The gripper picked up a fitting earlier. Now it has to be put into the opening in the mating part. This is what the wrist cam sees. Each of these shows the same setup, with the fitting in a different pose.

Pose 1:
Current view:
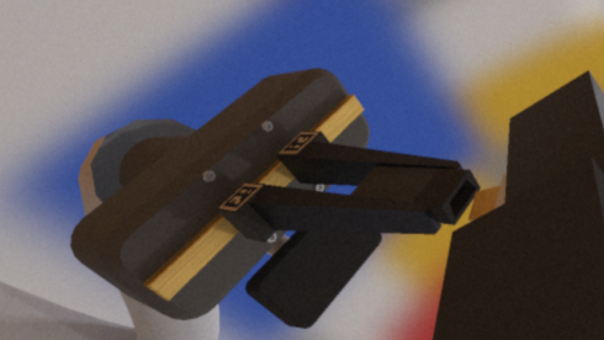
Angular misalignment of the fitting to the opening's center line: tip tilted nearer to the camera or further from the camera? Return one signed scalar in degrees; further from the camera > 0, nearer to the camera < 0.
6
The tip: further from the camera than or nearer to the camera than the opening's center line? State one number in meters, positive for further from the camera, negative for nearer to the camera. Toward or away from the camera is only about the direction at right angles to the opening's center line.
-0.003
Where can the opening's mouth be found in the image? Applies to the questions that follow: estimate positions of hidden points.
x=462, y=197

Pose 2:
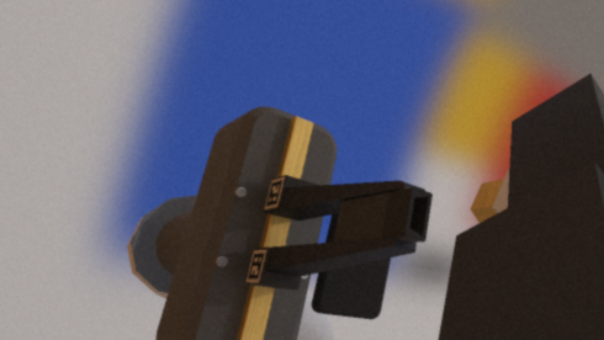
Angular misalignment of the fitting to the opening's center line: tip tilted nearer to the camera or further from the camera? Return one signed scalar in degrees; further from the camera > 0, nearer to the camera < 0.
2
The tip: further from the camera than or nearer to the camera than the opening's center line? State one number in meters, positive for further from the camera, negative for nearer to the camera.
0.004
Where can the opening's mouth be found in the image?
x=419, y=214

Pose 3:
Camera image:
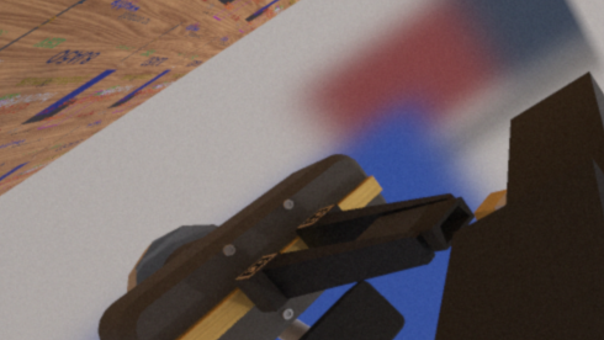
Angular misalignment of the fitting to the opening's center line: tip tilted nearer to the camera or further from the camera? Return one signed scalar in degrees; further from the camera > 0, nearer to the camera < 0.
4
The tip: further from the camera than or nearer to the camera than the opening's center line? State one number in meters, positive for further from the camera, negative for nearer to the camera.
0.005
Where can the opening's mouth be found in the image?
x=454, y=222

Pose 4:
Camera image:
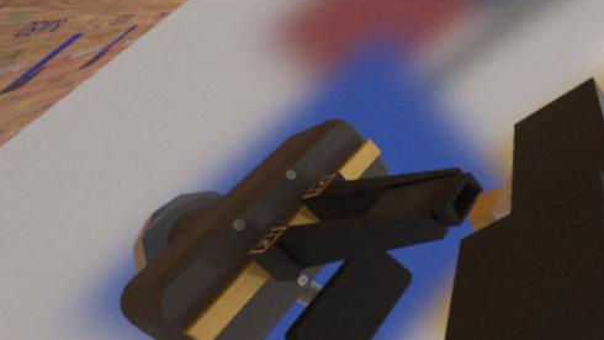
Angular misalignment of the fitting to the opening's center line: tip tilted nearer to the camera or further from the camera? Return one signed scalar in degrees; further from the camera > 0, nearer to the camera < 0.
0
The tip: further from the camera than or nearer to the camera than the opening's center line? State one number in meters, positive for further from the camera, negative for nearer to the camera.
-0.005
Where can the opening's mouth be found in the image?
x=465, y=198

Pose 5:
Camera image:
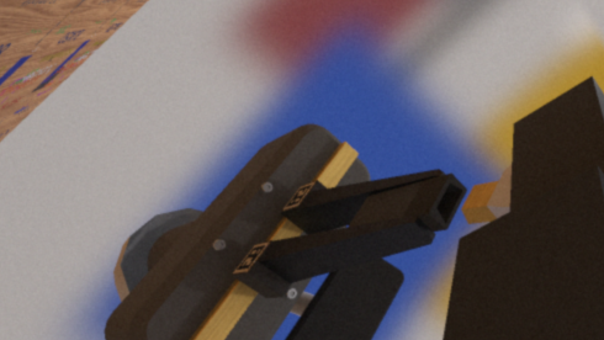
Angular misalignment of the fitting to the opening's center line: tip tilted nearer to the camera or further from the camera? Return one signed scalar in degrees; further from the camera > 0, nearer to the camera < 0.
-2
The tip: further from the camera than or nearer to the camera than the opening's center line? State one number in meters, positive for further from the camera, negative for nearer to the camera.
-0.002
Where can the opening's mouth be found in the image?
x=449, y=200

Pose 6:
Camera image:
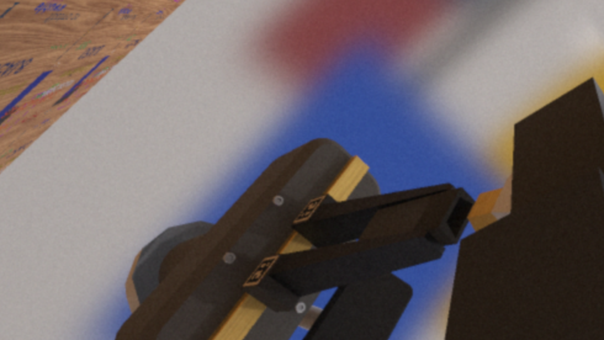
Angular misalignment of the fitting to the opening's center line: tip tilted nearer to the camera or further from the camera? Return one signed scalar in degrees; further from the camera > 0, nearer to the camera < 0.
0
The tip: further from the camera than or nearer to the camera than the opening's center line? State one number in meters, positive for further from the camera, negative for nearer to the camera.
0.000
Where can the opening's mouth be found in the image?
x=459, y=215

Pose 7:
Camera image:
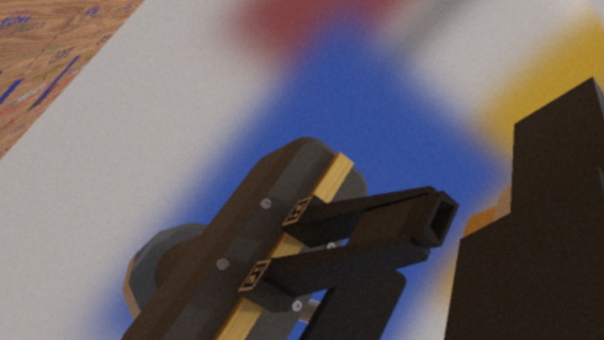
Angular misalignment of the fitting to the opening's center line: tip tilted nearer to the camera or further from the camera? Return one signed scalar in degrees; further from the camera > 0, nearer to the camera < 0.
-11
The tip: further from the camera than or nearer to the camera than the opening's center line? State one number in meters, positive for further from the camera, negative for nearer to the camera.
-0.008
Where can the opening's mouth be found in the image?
x=441, y=218
